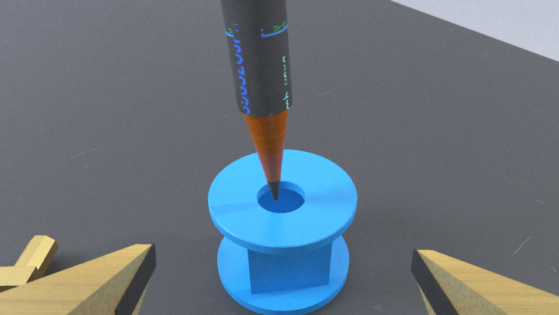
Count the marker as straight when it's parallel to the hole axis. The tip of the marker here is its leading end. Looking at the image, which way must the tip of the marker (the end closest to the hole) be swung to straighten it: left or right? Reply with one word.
left
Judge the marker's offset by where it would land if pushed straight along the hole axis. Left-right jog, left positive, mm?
-2.0 mm
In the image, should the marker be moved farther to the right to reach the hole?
Yes
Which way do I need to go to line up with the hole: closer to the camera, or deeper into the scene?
Deeper into the scene.
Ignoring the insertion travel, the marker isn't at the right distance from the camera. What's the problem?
It's too close to the camera.
